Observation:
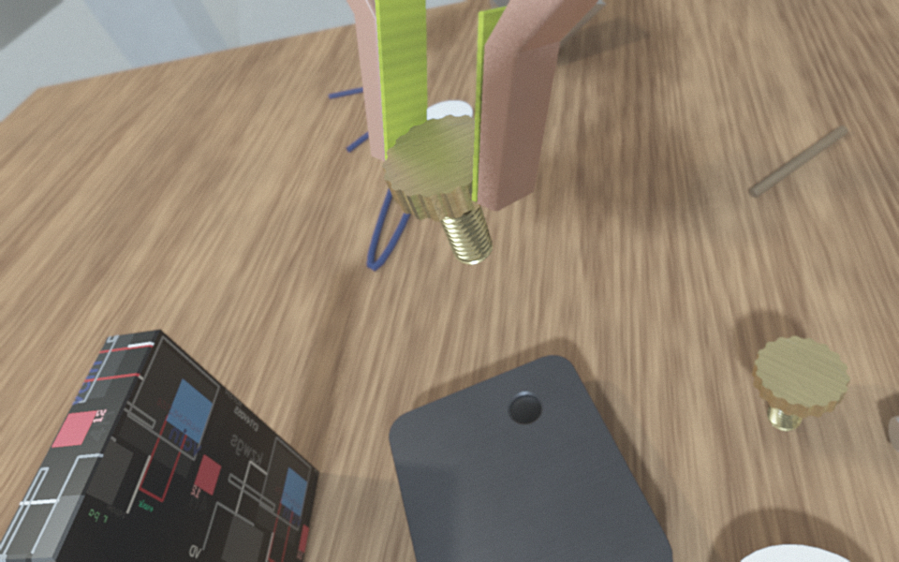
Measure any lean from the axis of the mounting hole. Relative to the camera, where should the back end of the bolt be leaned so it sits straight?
Away from the camera
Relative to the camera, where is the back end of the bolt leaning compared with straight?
Toward the camera
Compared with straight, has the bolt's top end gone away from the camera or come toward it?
Toward
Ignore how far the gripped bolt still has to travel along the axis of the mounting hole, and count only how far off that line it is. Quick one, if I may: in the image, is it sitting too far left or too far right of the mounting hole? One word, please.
right
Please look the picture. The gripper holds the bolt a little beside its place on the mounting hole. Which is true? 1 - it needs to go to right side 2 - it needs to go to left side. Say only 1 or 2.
2
